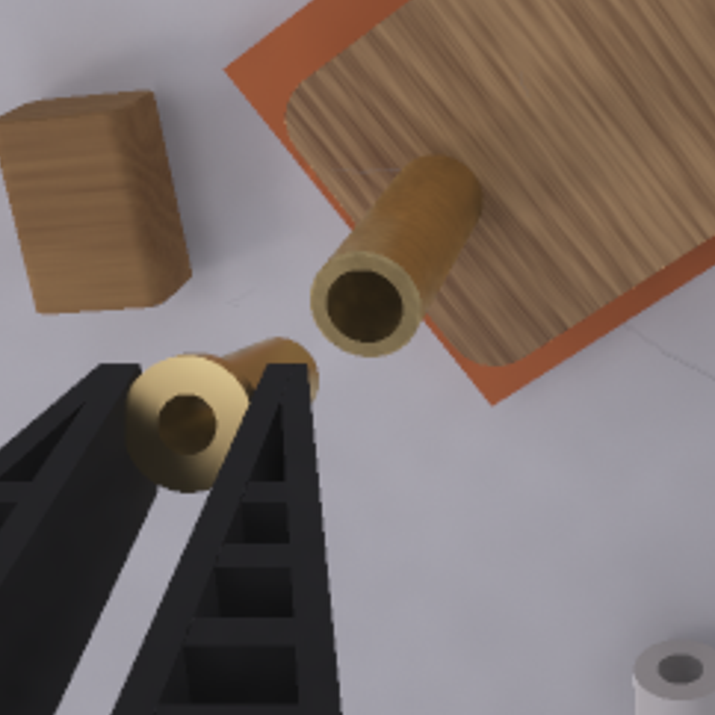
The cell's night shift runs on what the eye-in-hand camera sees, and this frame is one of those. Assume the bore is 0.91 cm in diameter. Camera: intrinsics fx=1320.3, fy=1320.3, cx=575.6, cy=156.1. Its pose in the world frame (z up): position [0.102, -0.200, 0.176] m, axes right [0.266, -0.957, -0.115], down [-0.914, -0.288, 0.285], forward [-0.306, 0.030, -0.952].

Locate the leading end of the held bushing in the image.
(278, 379)
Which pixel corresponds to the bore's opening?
(364, 306)
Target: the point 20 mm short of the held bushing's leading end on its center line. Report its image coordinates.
(198, 418)
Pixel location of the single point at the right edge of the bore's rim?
(403, 308)
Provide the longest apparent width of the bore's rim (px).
79 px
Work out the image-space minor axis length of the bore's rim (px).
70 px
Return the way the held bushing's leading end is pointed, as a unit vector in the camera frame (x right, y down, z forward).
[0.12, 0.00, 0.99]
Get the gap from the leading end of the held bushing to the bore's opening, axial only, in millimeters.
20 mm
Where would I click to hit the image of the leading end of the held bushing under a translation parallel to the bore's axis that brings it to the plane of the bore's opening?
(336, 301)
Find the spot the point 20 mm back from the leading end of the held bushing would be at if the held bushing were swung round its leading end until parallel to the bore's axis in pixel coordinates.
(201, 482)
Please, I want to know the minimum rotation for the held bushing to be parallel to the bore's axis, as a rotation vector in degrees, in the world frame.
[5, -16, 0]
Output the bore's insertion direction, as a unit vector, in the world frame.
[0.00, 0.00, -1.00]
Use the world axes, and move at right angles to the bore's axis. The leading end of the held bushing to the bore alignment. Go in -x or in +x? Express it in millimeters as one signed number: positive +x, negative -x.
0
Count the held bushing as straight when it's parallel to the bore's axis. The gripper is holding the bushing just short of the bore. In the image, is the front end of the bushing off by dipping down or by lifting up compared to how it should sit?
down
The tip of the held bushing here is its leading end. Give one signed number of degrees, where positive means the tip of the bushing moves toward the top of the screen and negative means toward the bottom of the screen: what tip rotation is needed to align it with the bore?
16.5
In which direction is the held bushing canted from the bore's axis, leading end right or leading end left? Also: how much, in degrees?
Right, 0.4°
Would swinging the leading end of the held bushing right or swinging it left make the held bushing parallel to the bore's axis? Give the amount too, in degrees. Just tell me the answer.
Left, 0.4°
